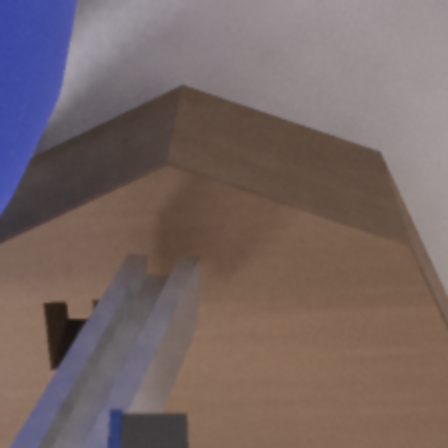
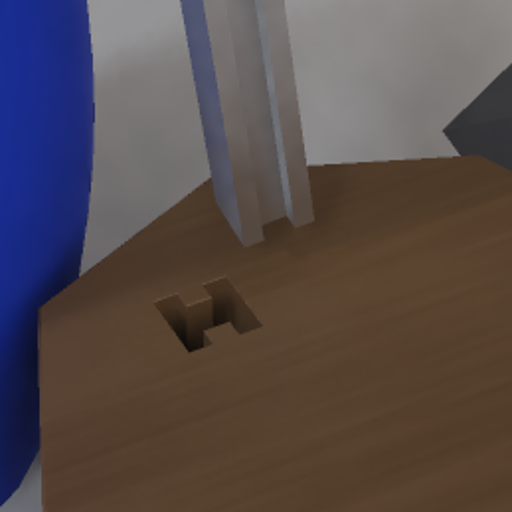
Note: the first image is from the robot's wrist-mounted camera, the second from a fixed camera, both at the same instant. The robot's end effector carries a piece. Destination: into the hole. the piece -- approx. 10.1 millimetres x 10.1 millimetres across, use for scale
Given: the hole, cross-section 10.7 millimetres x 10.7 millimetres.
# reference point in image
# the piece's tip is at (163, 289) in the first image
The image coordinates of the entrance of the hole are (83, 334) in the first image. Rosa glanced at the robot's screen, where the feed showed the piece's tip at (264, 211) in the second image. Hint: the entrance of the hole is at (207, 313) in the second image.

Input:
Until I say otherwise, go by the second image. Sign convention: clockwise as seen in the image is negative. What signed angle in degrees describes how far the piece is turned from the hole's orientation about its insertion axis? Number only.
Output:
-4

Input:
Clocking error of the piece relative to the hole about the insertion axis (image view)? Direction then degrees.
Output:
CW 4 deg

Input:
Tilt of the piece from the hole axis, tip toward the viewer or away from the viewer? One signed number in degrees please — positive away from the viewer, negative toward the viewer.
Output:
2

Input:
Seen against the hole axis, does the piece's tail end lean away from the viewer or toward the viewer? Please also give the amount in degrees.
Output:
toward, 2°

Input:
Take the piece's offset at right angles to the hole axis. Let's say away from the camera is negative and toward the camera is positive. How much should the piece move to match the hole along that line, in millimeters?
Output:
+14 mm

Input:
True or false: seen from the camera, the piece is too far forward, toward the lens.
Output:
False

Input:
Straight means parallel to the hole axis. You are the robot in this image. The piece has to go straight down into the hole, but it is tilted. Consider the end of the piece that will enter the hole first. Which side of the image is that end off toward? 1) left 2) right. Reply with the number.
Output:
2

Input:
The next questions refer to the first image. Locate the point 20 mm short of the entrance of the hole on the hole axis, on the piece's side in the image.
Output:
(66, 392)

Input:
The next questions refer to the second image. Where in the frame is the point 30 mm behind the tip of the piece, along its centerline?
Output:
(237, 38)

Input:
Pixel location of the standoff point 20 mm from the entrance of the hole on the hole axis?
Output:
(205, 198)

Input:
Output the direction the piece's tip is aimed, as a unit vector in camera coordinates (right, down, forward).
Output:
[0.18, 0.68, 0.71]

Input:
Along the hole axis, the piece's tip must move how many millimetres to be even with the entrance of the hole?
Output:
6 mm

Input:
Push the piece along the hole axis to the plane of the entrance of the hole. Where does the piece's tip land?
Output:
(264, 243)

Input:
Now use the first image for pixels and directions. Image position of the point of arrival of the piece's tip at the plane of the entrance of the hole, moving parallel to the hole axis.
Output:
(165, 275)

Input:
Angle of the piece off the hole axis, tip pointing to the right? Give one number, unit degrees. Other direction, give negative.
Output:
7

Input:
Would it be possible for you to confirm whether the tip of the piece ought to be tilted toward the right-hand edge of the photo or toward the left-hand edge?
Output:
It ought to be tilted toward the left-hand edge.
